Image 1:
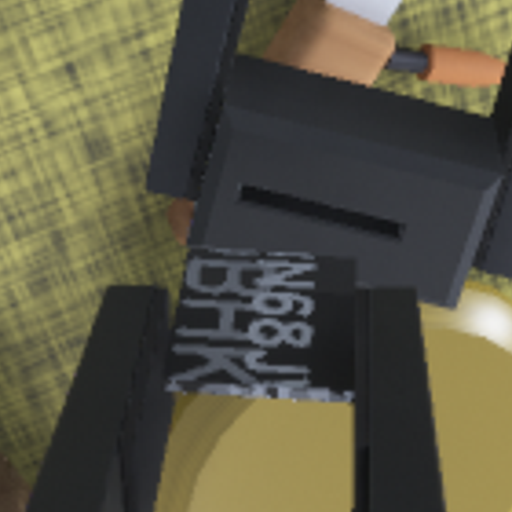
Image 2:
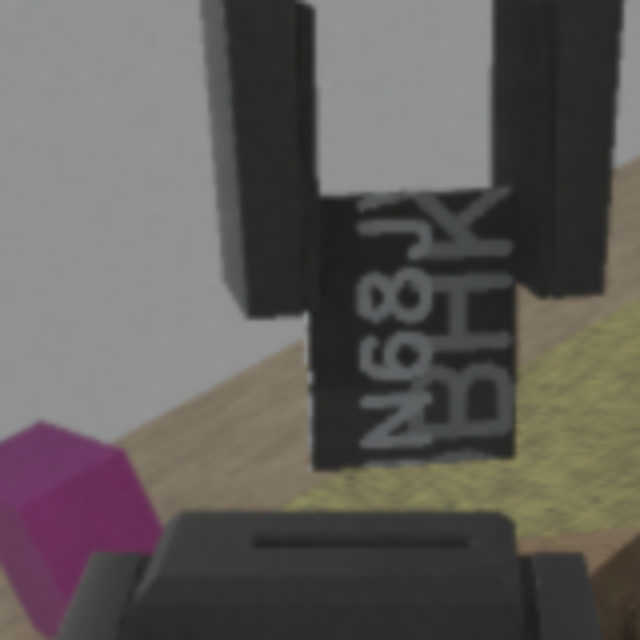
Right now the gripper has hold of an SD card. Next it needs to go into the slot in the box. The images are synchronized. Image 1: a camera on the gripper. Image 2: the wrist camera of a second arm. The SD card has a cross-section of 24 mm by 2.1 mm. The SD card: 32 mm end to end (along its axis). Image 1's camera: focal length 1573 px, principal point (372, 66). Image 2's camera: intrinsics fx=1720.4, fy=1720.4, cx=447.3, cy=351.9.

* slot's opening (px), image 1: (320, 213)
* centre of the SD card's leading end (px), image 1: (272, 258)
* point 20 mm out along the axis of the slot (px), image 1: (316, 285)
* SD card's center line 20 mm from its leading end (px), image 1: (263, 336)
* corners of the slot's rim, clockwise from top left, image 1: (241, 185), (403, 225), (398, 239), (237, 201)
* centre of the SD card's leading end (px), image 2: (413, 463)
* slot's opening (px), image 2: (363, 541)
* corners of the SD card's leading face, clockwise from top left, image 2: (309, 467), (512, 453), (516, 459), (311, 473)
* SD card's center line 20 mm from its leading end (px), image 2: (412, 296)
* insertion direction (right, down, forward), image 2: [0.00, 0.96, 0.28]
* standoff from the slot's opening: 7.8 mm
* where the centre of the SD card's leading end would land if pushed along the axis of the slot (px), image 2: (413, 525)
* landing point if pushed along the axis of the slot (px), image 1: (275, 230)
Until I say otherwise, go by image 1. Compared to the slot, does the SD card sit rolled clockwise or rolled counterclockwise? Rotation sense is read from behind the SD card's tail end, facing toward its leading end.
counterclockwise
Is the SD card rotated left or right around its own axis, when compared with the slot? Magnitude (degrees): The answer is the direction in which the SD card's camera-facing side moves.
11° left
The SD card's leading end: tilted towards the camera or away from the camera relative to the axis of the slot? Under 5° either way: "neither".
neither
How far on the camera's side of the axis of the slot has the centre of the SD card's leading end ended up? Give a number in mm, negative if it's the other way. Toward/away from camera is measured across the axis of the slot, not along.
-3.6
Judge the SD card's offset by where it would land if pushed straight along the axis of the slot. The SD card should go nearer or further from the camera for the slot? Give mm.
Nearer, 3.6 mm.
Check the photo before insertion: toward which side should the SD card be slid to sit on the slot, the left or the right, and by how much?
The right, 6.4 mm
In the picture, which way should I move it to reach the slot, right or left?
right
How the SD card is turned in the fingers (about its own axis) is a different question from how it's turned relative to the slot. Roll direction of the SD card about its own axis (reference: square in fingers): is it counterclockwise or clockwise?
clockwise
